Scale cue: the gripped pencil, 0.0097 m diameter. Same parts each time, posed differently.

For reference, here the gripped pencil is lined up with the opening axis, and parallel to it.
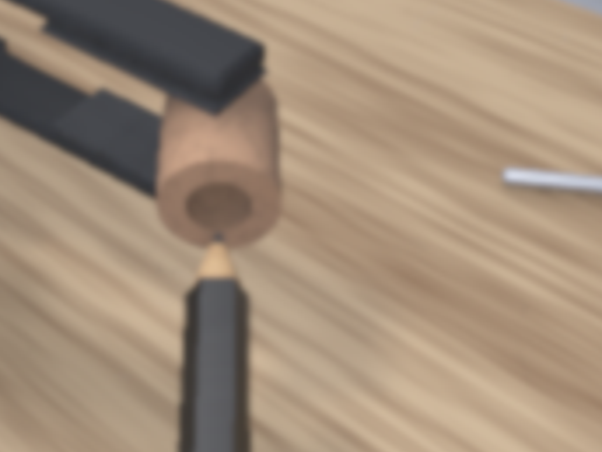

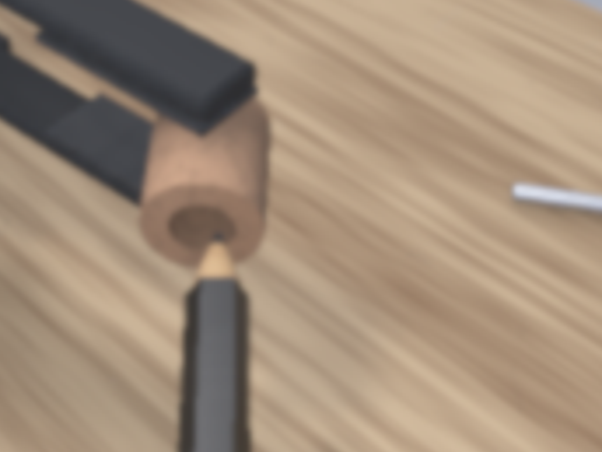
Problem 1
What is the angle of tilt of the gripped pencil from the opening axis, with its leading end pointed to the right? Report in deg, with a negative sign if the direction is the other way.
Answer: -3
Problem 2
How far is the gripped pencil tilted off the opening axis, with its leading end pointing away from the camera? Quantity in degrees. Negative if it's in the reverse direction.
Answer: 2
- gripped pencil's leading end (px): (218, 234)
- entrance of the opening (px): (201, 228)
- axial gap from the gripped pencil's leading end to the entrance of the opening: 2.4 mm

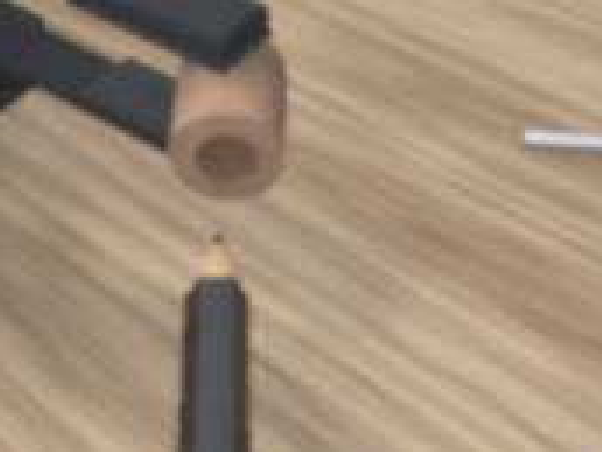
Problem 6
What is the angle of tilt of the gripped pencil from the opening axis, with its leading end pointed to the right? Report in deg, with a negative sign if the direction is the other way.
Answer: -2
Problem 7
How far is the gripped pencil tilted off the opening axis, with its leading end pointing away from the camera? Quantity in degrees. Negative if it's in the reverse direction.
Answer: 0
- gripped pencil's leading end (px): (218, 234)
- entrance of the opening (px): (226, 158)
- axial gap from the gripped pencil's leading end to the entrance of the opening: 21.9 mm

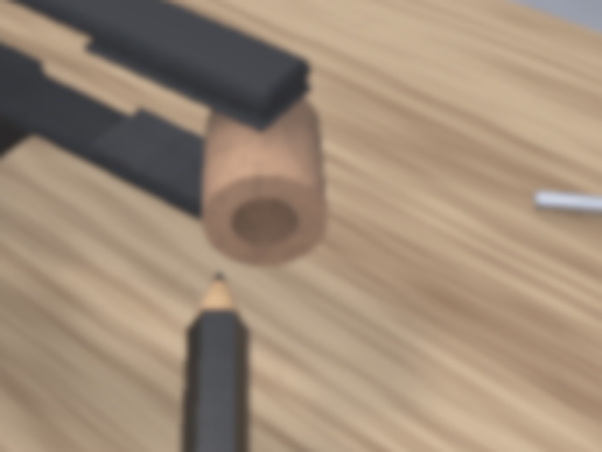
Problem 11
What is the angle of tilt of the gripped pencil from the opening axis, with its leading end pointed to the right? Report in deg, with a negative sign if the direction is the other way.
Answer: 0
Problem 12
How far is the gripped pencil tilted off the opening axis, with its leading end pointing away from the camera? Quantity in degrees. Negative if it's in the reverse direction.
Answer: 4
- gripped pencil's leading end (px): (219, 274)
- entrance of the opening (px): (264, 222)
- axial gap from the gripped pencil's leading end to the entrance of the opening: 4.6 mm

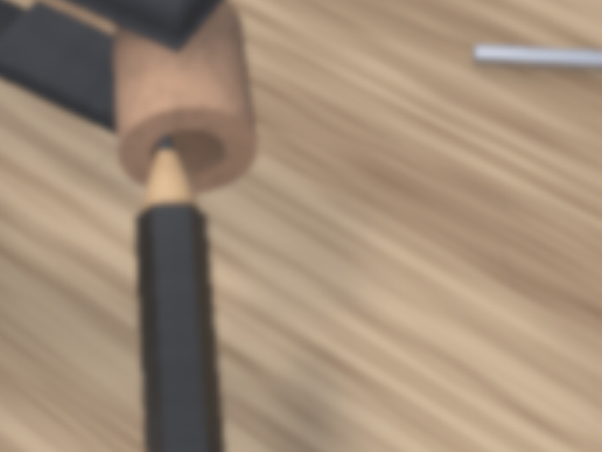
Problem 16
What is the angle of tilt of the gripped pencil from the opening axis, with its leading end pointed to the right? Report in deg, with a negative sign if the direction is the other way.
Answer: 1
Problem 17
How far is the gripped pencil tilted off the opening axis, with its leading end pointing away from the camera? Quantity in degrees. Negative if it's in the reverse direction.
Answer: -7
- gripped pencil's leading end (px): (165, 135)
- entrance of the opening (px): (188, 153)
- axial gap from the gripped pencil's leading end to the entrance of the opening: 1.9 mm

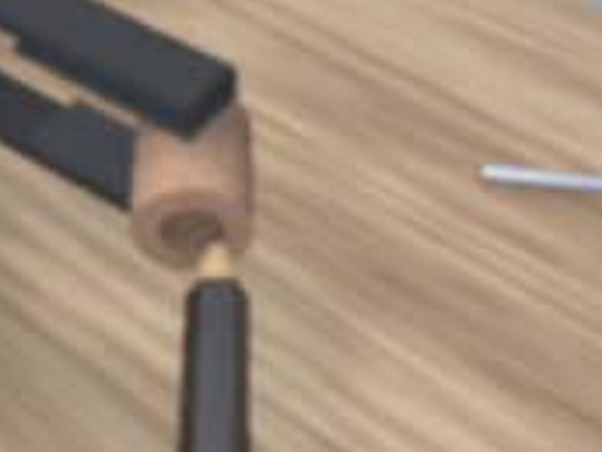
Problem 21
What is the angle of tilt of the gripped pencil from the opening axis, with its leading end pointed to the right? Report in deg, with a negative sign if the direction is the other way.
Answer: 1
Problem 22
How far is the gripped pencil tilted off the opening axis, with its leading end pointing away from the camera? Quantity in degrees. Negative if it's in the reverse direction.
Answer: 3
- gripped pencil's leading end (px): (218, 234)
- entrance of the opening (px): (192, 232)
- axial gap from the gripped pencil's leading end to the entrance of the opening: 3.8 mm

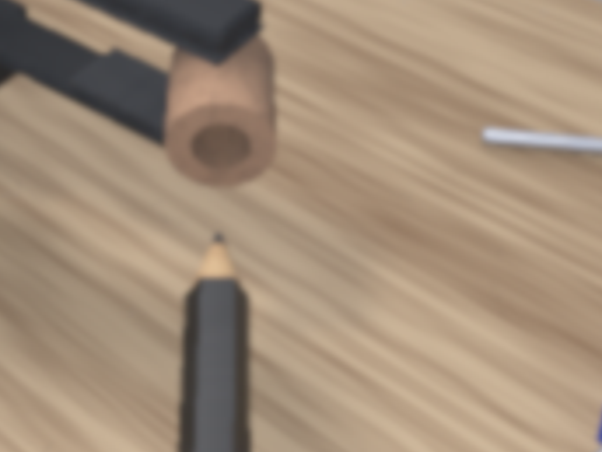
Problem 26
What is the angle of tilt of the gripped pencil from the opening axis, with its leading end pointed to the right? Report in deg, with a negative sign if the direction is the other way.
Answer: 0
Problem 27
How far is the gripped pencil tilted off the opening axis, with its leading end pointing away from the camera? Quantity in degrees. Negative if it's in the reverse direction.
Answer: 0
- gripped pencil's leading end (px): (218, 234)
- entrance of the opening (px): (221, 146)
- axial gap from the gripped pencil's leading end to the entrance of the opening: 29.6 mm

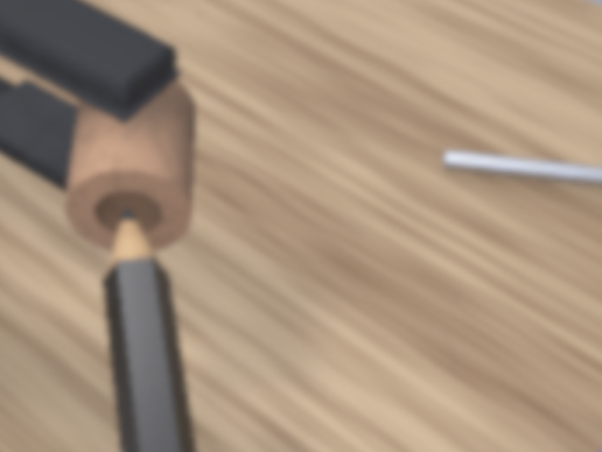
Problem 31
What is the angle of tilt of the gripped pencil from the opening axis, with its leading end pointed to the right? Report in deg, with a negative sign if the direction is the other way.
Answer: -9
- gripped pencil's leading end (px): (127, 210)
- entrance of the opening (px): (128, 213)
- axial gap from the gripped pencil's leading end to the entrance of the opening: 5.6 mm
